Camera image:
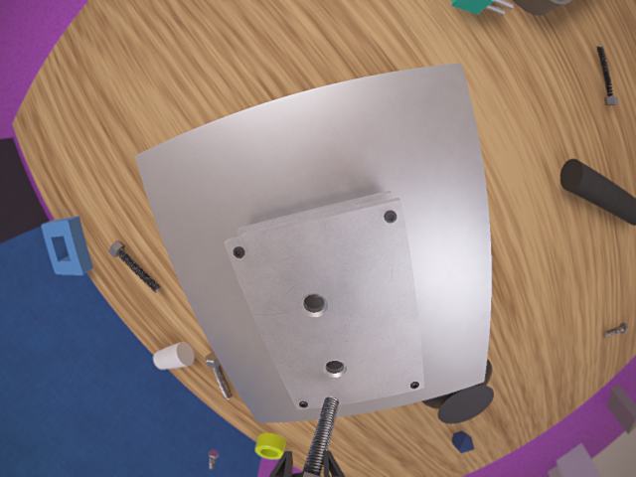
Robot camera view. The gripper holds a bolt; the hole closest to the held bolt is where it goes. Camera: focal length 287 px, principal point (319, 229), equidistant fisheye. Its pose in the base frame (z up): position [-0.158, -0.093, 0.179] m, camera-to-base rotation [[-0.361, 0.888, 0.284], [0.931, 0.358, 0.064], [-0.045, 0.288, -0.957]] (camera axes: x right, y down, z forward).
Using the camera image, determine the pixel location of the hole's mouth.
(334, 369)

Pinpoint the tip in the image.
(332, 400)

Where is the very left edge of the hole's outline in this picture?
(325, 369)

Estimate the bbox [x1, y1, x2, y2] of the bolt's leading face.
[324, 396, 339, 405]

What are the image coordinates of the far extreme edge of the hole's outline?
(334, 375)

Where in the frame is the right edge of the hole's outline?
(344, 369)

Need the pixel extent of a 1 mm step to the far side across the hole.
1.3

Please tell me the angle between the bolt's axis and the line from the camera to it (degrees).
52°

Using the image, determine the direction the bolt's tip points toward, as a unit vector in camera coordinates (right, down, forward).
[0.22, -0.28, 0.93]

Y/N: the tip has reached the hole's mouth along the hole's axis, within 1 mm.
No

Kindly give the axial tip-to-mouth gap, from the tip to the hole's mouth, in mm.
11.4 mm

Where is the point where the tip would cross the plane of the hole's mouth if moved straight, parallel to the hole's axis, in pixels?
(332, 385)

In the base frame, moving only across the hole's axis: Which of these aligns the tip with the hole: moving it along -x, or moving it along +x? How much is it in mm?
-x, 12.0 mm

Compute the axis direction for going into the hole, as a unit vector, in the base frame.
[0.00, 0.00, -1.00]

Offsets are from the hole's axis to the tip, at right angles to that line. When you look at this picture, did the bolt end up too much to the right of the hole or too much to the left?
left

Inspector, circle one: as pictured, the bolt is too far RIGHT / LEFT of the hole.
Left

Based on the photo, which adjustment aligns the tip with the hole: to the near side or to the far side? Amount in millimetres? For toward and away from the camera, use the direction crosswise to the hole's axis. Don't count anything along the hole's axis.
Near side, 12.5 mm

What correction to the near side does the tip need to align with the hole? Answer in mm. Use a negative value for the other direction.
12.5

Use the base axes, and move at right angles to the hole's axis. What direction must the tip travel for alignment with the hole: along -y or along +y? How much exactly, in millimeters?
-y, 3.7 mm

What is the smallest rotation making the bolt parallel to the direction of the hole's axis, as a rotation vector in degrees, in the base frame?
[-10, -4, 0]

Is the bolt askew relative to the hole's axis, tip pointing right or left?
Right

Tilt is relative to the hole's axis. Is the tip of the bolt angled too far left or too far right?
Too far right
